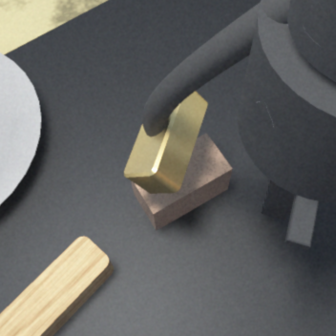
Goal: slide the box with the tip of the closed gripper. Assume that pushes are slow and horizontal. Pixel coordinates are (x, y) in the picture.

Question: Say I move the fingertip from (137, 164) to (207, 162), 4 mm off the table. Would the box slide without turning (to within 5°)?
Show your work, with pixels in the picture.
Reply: In the picture, it goes mostly right.
The center of mass is at (181, 182). Projected to the push's height, it's at (181, 189).
The push's line passes above the center of mass.
Pushing right, above the center of mass, turns it clockwise.
Answer: No.
